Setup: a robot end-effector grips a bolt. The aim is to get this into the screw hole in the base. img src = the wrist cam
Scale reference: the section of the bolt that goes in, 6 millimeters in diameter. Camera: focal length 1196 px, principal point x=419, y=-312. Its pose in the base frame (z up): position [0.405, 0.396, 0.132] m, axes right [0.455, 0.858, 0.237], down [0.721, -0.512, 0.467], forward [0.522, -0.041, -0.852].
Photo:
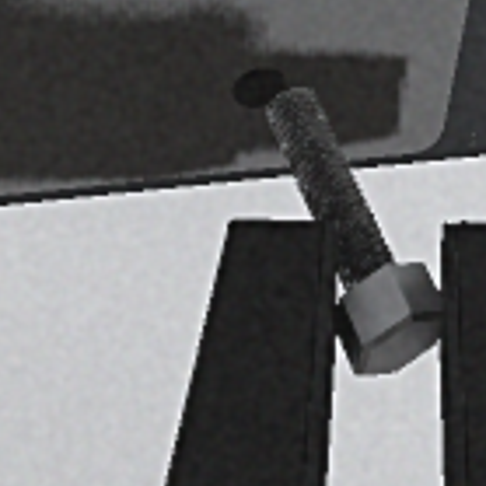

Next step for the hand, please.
Tilt the bolt's back end 13° to the left and 10° nearer to the camera, pivoting on its tip. Move the bolt 2.9 mm to the left and 1.1 mm nearer to the camera. Then slide it straight in.

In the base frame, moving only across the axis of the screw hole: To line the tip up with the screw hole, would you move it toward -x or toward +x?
-x

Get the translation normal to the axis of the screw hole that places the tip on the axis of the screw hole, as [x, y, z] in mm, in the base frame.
[-2.2, -2.2, 0.0]

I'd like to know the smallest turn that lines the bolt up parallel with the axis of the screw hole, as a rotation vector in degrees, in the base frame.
[8, -14, 0]

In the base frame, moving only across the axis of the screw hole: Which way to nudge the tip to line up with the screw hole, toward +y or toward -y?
-y

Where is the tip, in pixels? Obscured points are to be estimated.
x=289, y=102

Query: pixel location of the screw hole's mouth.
x=260, y=88

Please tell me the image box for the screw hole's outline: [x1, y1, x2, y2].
[232, 67, 287, 108]

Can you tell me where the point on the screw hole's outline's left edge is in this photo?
x=232, y=94

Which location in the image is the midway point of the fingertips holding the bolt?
x=388, y=271

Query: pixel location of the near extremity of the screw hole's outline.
x=256, y=68

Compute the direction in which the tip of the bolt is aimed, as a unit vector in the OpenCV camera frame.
[-0.45, -0.56, 0.69]

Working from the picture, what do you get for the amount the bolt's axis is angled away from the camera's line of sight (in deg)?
59°

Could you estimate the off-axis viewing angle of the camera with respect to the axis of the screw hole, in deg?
47°

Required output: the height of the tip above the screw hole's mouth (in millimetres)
2.1 mm

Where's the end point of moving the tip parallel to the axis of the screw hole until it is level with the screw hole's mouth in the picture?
x=286, y=89
